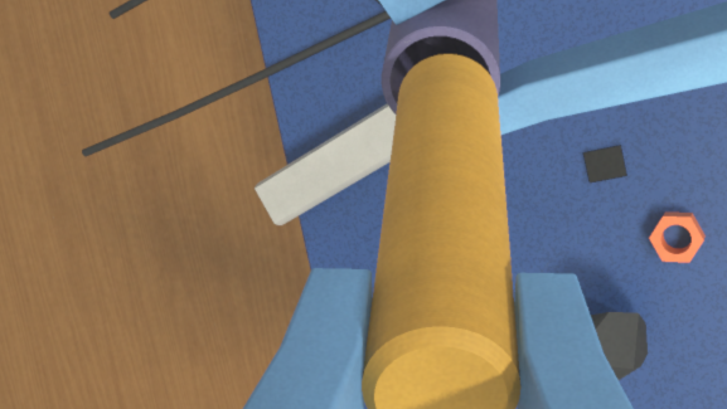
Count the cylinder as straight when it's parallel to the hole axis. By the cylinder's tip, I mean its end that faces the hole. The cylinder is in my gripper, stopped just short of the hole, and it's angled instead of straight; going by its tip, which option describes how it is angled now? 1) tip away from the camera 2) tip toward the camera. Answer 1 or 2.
1

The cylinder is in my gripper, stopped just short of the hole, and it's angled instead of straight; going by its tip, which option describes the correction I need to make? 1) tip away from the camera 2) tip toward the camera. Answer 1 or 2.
2

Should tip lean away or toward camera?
toward

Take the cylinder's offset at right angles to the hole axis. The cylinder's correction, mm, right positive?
-2.0 mm
